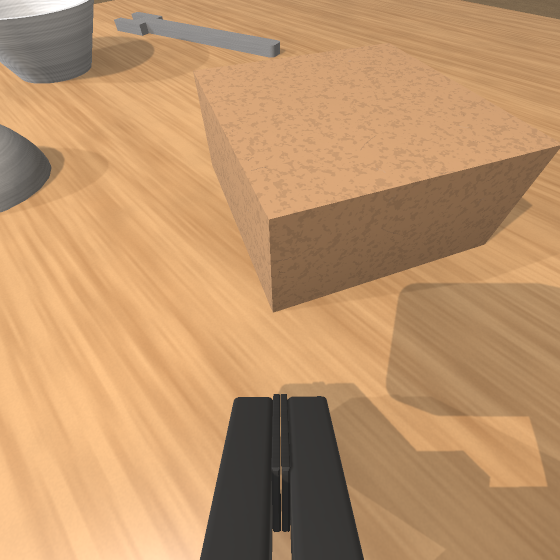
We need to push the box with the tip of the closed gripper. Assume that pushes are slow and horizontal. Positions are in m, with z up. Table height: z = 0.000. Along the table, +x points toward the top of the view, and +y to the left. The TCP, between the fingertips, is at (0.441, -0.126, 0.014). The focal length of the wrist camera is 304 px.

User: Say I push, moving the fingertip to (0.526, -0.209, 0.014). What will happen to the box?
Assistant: It slides, and turns counterclockwise by about 15° (seen from above).
